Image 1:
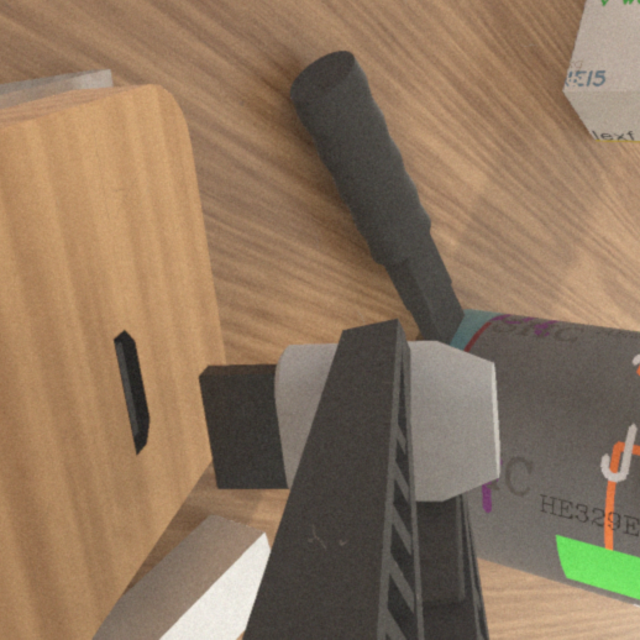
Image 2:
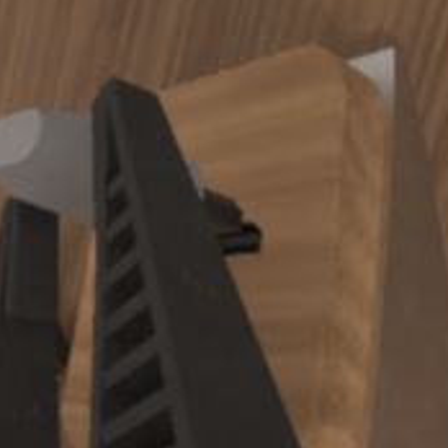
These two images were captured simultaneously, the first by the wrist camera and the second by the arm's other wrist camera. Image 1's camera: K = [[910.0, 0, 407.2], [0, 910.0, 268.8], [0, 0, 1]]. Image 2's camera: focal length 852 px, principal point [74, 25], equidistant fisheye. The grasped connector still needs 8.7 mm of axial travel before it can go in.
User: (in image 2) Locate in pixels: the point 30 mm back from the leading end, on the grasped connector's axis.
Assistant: [20, 145]

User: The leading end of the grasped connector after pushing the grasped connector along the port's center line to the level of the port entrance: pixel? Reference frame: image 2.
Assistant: [248, 237]

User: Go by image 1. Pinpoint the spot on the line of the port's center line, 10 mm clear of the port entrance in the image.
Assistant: [218, 388]

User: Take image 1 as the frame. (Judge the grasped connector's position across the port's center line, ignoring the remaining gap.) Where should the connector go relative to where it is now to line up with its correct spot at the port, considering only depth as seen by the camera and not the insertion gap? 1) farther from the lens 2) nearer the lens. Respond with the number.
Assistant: 2

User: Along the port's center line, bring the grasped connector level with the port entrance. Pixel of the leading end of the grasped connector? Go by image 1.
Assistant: [141, 425]

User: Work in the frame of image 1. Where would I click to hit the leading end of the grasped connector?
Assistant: [213, 424]

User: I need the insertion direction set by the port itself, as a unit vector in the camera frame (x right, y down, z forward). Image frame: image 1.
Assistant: [-0.99, 0.04, 0.16]

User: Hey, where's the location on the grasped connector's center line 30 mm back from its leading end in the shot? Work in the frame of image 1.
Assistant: [479, 420]

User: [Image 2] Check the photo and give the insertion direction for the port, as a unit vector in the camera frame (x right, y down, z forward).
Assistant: [0.78, 0.41, 0.48]

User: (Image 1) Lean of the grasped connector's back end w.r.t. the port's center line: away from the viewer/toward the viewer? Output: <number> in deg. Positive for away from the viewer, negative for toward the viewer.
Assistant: 0

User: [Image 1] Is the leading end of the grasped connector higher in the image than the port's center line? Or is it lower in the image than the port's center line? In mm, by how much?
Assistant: lower, 4.0 mm

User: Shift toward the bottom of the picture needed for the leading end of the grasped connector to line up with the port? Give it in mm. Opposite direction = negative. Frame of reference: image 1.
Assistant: -4.0

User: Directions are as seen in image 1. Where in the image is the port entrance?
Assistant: [134, 389]

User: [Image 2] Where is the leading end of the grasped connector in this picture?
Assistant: [205, 220]

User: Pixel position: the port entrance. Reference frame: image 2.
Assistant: [224, 240]

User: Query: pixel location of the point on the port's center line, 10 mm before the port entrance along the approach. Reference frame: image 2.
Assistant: [174, 221]
